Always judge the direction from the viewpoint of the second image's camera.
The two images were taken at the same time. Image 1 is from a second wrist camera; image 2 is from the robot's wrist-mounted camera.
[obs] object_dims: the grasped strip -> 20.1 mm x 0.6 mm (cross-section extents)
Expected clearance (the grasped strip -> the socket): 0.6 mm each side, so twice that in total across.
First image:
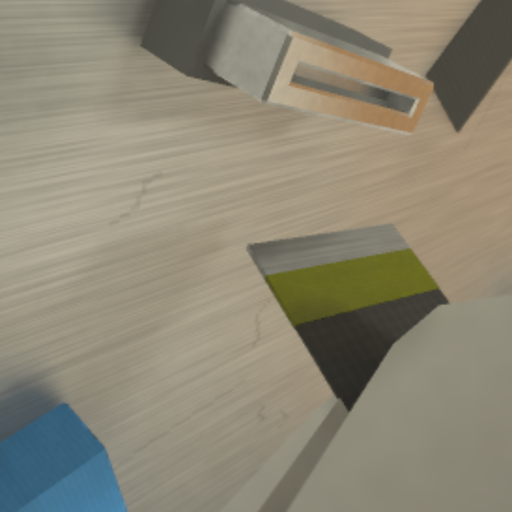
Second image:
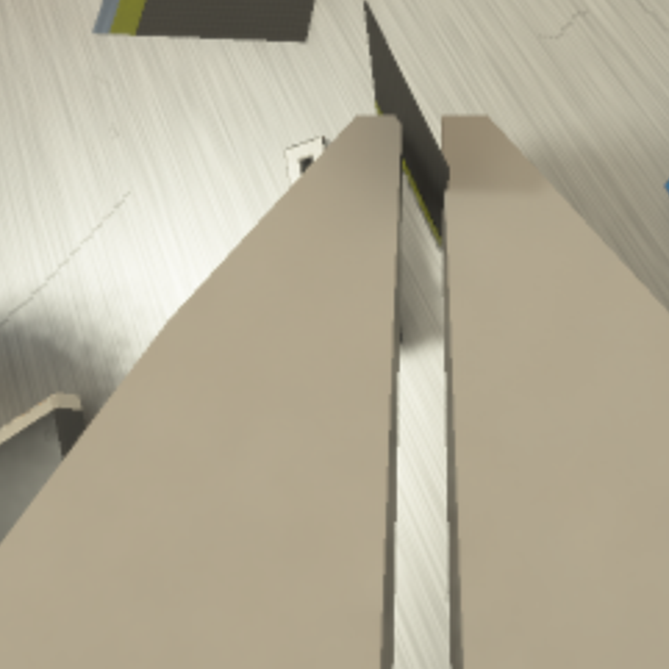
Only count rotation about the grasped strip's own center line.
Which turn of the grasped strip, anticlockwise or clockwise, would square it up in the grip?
Clockwise
